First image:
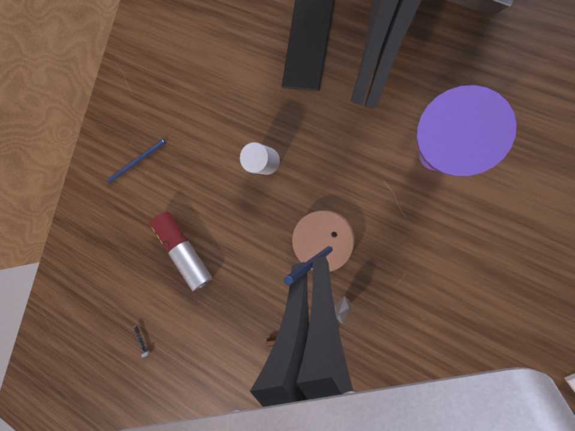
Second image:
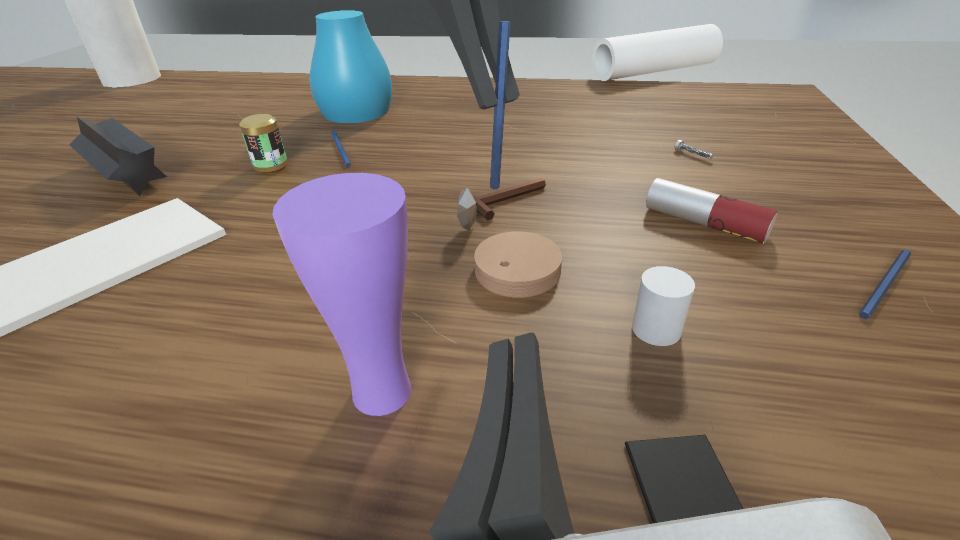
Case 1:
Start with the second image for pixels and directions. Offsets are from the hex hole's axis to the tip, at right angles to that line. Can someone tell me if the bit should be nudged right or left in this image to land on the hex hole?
It should be nudged right.
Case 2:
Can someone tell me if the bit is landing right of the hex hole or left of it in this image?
It's landing left of it.
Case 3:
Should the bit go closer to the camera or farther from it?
Closer
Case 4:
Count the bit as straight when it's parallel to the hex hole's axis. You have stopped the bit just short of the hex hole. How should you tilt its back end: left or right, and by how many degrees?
Left, 4°
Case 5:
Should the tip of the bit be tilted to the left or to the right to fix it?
The tip should be tilted to the right.
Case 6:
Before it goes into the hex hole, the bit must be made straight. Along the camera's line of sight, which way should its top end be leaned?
Toward the camera
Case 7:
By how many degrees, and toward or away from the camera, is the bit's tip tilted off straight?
3 degrees, toward the camera.
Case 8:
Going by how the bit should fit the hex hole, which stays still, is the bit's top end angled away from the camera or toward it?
The top end is angled 3 degrees away from the camera.
